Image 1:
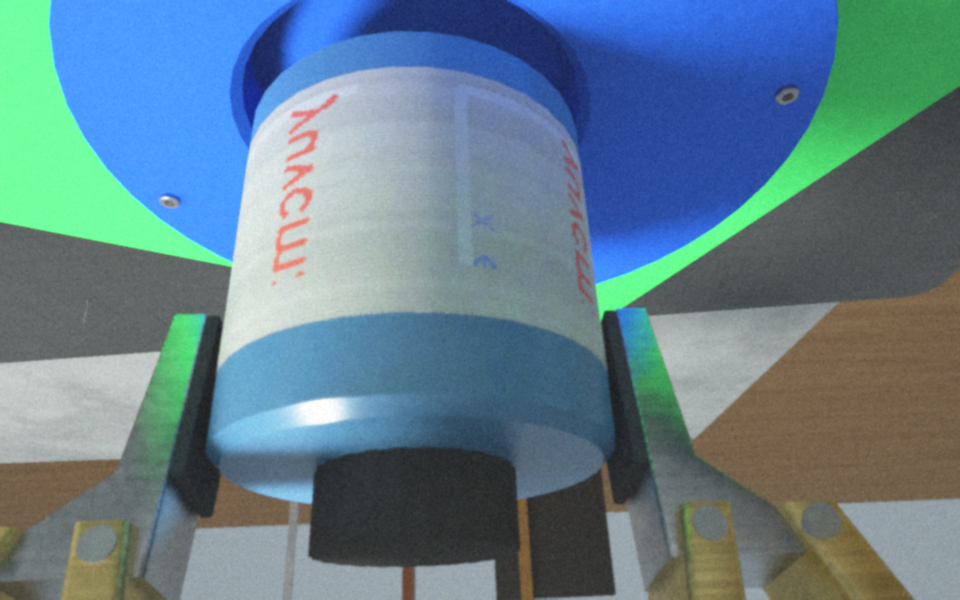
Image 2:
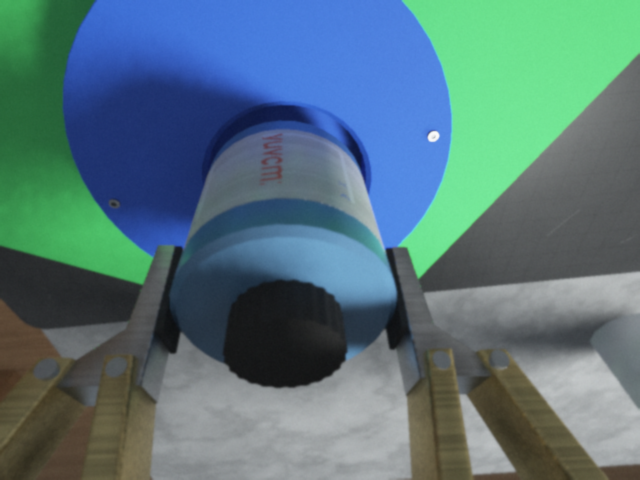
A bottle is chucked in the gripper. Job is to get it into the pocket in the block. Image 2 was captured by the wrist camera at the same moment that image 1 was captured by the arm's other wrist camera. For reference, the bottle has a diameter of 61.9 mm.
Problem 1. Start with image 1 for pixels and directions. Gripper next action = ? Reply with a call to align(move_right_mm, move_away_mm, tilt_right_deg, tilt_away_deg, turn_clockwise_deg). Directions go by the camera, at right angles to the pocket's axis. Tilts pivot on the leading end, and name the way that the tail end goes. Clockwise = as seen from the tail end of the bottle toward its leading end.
align(-0.7, -0.1, 0, 0, 0)
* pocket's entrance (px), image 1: (414, 126)
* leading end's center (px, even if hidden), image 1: (417, 150)
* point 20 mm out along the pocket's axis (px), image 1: (414, 209)
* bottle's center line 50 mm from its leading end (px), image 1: (416, 390)
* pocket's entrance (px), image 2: (288, 185)
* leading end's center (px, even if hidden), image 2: (286, 192)
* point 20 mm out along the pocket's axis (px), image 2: (288, 213)
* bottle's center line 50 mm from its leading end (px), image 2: (286, 282)
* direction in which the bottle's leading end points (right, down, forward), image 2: [-0.07, -0.64, 0.76]
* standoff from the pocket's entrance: 0.58 cm
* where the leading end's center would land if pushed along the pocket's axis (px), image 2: (286, 185)
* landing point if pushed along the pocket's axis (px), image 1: (417, 127)
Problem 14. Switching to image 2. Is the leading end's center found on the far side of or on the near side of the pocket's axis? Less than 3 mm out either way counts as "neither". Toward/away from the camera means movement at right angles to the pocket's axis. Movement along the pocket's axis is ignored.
neither
